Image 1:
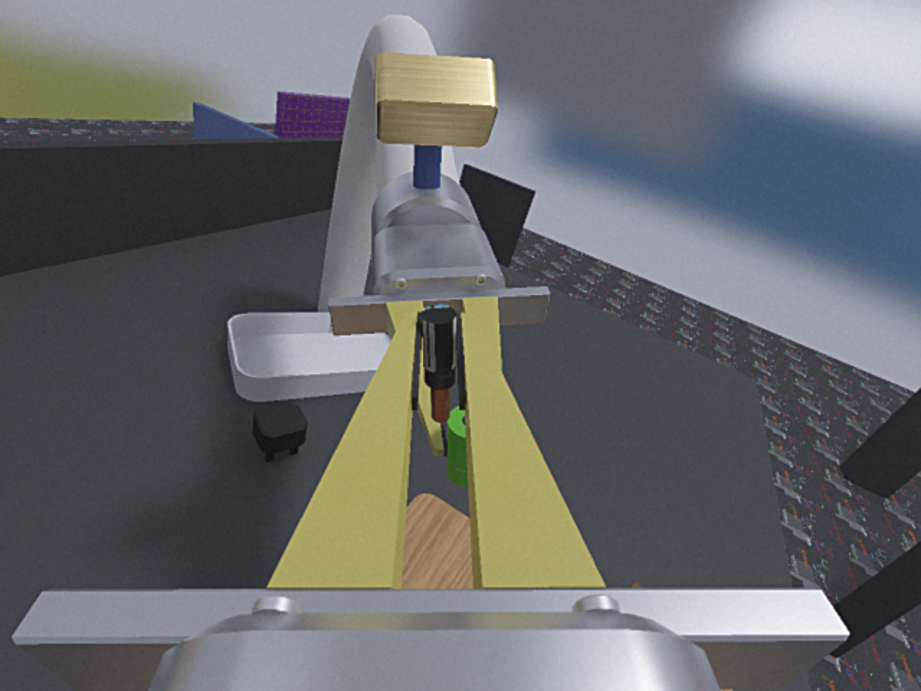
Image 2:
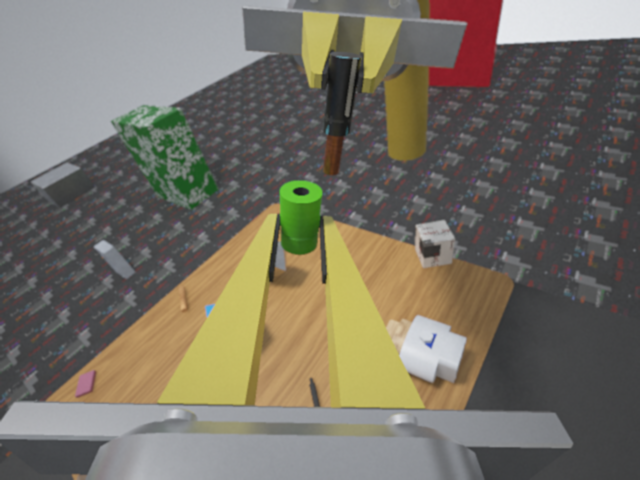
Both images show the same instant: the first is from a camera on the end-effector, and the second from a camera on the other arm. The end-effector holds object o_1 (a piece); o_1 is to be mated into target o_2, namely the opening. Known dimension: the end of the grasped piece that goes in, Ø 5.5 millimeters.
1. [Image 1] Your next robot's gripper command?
Move the piece 9.1 mm right and 5.0 mm to the far side. Then guide it straight in.
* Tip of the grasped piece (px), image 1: (440, 416)
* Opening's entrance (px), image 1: (471, 420)
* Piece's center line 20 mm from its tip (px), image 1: (439, 361)
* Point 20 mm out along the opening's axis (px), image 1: (475, 369)
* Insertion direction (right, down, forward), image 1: [-0.02, 0.80, 0.61]
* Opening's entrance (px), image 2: (301, 191)
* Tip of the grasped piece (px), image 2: (330, 171)
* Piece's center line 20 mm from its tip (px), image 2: (338, 111)
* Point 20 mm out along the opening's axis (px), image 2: (303, 134)
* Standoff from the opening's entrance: 6.1 mm
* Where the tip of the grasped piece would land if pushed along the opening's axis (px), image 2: (329, 187)
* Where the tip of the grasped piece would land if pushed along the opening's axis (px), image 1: (440, 431)
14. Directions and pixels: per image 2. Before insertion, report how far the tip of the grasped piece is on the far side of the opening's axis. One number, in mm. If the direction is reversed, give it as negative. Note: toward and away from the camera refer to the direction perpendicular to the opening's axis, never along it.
3.8
